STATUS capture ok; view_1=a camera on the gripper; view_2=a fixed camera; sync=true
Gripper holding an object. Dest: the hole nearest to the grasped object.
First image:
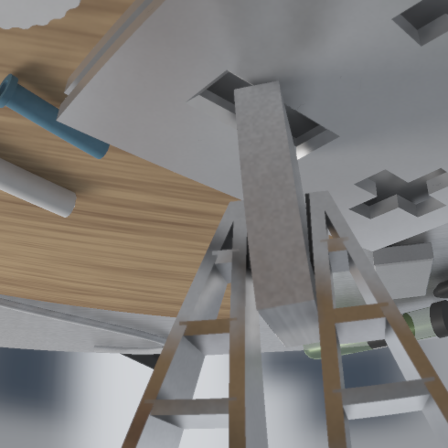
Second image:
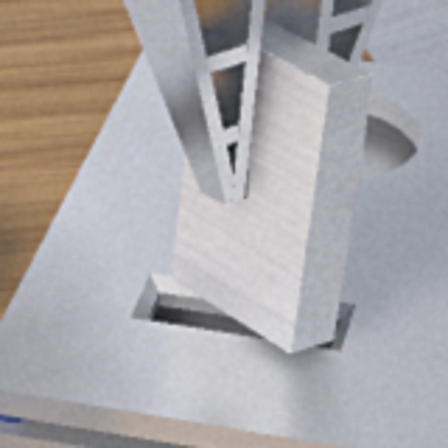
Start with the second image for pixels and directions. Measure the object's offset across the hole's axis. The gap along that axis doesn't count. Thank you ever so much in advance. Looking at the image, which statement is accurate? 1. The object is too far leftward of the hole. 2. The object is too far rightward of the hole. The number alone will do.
2
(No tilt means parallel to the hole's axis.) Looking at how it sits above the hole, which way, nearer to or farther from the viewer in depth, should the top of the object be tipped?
Toward the viewer
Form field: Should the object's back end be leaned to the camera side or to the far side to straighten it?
The back end should be leaned 5° to the camera side.
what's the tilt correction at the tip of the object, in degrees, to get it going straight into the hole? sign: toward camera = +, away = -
-5°
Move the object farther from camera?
Yes
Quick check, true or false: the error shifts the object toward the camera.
True
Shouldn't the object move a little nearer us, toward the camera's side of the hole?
No
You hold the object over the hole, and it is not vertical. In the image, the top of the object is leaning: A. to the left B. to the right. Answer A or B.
B
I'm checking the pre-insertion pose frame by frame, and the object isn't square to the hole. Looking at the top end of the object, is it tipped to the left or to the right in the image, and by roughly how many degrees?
To the right, about 4°
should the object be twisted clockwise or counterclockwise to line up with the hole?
counterclockwise
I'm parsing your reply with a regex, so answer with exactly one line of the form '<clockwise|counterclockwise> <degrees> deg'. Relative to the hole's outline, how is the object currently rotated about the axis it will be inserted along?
clockwise 37 deg
